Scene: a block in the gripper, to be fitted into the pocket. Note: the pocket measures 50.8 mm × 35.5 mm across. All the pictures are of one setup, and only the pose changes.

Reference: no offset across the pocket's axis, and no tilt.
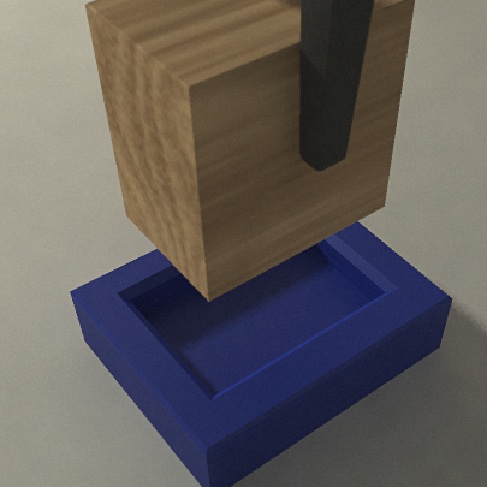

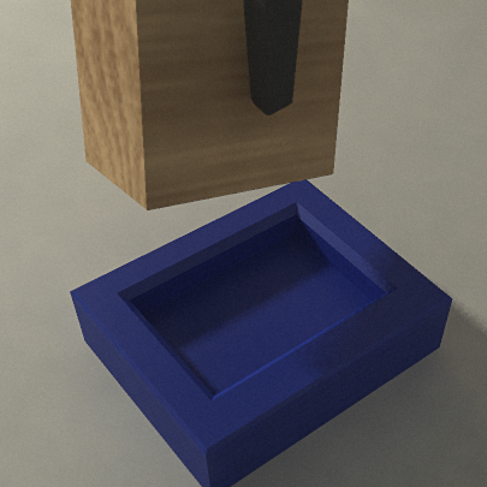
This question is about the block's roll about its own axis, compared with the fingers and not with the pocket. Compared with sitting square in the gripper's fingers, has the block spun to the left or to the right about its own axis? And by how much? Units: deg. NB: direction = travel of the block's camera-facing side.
Left, 7 degrees
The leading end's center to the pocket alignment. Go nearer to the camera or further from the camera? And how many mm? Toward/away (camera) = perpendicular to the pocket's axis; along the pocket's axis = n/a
Nearer, 14.4 mm
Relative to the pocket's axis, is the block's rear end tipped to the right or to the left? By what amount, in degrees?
Right, 3 degrees
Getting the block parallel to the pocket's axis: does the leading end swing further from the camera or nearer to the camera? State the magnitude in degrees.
Further, 18 degrees
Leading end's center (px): (210, 169)
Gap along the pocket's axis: 25.0 mm

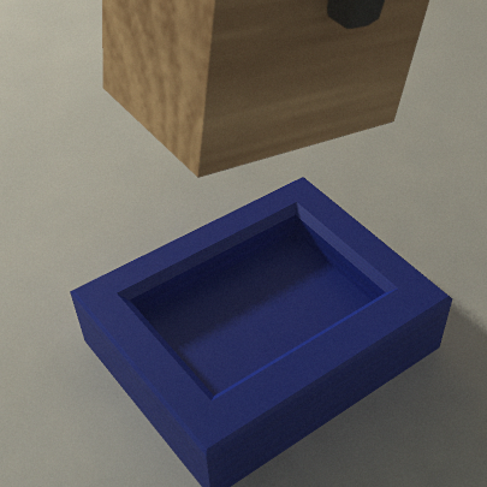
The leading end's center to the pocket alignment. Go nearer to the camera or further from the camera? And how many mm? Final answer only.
Nearer, 0.5 mm
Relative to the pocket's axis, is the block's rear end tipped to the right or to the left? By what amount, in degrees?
Right, 9 degrees
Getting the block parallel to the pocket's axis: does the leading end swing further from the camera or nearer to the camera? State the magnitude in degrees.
Further, 5 degrees
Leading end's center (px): (253, 107)
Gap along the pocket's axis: 49.9 mm

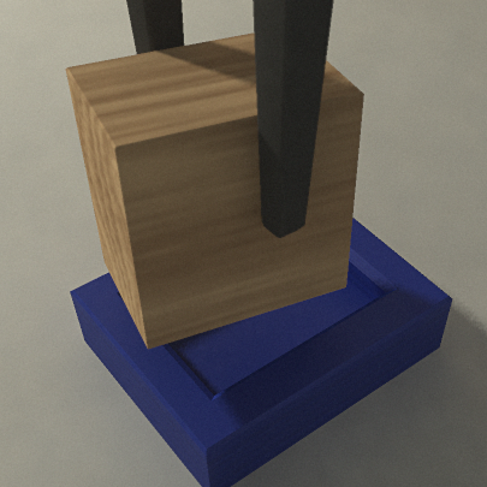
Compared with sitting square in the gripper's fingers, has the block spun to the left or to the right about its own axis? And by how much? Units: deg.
Left, 12 degrees
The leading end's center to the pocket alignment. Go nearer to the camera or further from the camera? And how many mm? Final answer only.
Further, 4.3 mm
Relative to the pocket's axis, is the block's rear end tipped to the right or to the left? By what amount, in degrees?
0 degrees
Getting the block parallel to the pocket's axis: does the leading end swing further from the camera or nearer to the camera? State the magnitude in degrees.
Further, 6 degrees
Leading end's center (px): (223, 275)
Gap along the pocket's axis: 9.9 mm

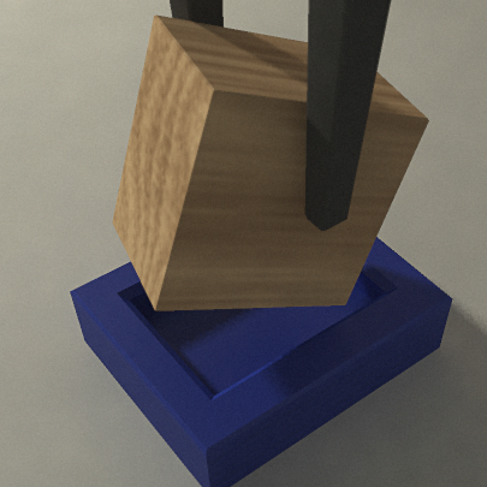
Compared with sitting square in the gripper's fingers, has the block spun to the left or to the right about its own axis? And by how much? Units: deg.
Left, 14 degrees
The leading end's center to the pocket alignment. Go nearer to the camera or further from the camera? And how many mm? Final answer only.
Further, 2.6 mm
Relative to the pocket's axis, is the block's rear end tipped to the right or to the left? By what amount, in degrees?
Right, 18 degrees
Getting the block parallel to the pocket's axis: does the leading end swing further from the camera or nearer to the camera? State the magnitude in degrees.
Further, 11 degrees
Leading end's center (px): (230, 265)
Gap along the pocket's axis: 11.3 mm

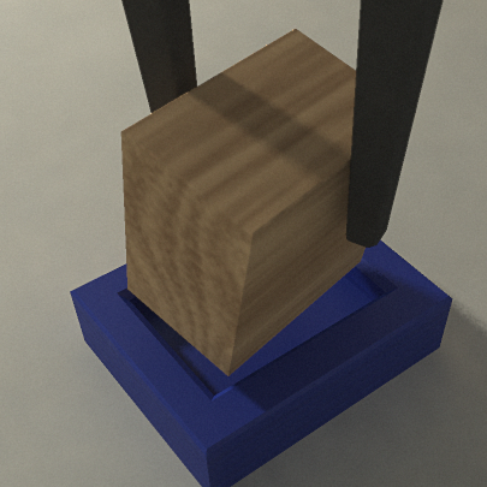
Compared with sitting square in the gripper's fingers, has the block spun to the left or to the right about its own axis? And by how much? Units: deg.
Left, 13 degrees
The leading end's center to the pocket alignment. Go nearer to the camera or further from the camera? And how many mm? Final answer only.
Further, 1.6 mm
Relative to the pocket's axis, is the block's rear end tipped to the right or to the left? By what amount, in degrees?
Right, 7 degrees
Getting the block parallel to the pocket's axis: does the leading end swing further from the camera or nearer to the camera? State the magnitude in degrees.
Nearer, 7 degrees
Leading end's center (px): (248, 275)
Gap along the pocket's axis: 6.8 mm

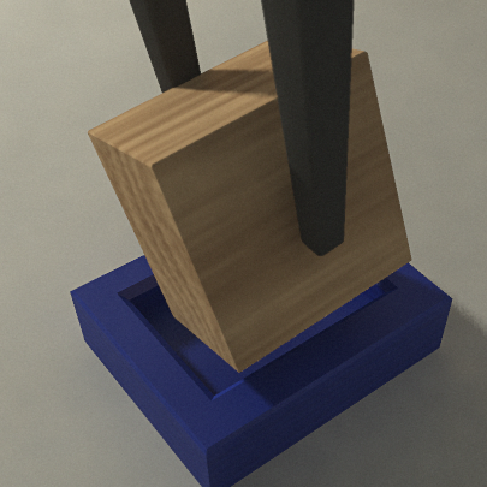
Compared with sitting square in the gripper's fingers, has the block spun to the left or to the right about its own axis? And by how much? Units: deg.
Left, 2 degrees
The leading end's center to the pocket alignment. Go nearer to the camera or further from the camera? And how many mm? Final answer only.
Further, 8.4 mm
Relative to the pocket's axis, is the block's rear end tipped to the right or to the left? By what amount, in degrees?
Left, 17 degrees
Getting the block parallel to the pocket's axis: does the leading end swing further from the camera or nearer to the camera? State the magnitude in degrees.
Further, 13 degrees
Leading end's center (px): (290, 290)
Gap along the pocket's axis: 9.1 mm

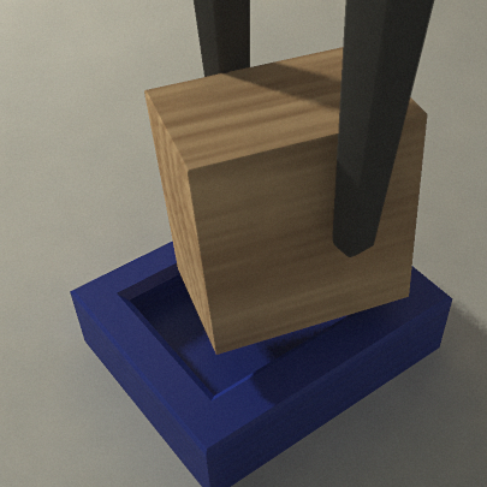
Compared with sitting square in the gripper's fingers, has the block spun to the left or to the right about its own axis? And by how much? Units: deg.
Left, 17 degrees
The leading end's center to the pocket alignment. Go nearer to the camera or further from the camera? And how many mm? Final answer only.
Further, 1.5 mm
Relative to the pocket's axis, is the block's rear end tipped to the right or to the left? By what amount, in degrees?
Left, 3 degrees
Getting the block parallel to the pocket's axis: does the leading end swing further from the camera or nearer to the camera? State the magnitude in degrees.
Further, 4 degrees
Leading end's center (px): (290, 283)
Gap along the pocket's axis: 4.1 mm
